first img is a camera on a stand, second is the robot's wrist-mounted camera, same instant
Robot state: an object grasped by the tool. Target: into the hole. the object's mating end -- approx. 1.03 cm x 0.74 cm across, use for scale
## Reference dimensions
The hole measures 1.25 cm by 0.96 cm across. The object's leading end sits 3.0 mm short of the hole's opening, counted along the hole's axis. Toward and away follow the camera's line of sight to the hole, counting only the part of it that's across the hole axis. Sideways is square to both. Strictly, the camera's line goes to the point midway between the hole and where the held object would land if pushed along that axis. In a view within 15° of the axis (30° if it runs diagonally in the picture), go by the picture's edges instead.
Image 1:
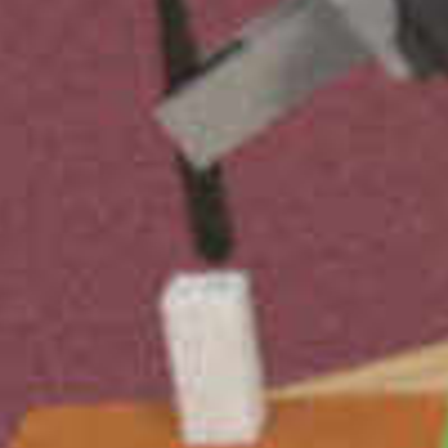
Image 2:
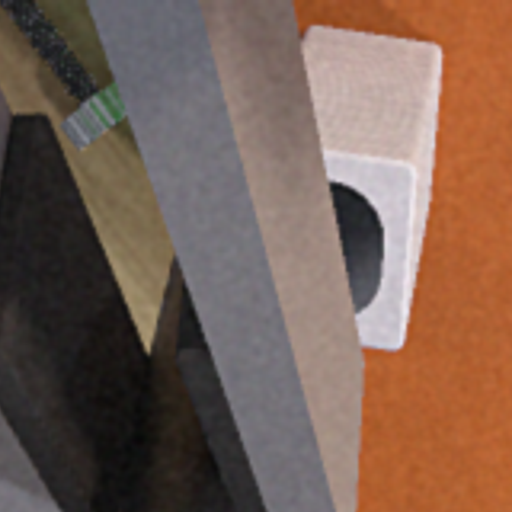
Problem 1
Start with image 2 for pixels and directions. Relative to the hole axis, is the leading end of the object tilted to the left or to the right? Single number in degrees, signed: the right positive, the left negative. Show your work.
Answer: Leading end at (232, 227)
30 mm back along its center line: (203, 389)
If it were straight, that would be at (160, 385)
The difference has a component of 41.8 px to the right
At about 15.07 px/mm, that's 41.8 / 15.07 = 2.8 mm
Its back end leans asin(2.8 / 30) = 5° that way, so its leading end points to the left
=> -5
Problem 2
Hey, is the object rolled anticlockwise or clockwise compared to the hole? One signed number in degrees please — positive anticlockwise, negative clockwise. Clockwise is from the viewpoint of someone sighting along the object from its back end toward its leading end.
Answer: 1
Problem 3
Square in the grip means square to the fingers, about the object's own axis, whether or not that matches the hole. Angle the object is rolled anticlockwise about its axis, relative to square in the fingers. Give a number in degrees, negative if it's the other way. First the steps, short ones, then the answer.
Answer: Across its leading end, its midline runs from (205, 224) to (259, 229)
Square in the fingers, that would run from (206, 228) to (259, 226)
So it's rolled about 8° clockwise
=> -8
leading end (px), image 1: (217, 260)
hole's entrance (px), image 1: (203, 286)
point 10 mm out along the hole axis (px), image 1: (196, 247)
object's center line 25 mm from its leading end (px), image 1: (200, 167)
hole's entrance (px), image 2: (328, 251)
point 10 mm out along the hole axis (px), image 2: (314, 297)
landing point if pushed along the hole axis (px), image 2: (238, 214)
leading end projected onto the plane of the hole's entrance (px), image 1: (219, 271)
